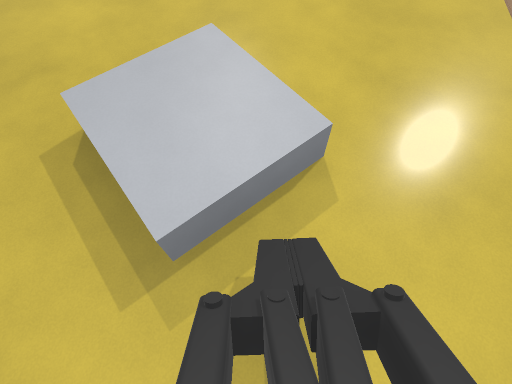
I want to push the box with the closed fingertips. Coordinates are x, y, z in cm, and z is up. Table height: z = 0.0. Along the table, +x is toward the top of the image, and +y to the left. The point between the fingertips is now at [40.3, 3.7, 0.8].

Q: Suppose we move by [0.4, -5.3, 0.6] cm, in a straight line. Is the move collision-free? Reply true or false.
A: true

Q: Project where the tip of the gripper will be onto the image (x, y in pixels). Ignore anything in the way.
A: [443, 234]

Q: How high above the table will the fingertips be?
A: 1.4 cm

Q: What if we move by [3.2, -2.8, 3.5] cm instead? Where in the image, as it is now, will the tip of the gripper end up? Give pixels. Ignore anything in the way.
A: [382, 111]

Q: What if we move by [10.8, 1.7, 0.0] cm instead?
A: [245, 54]
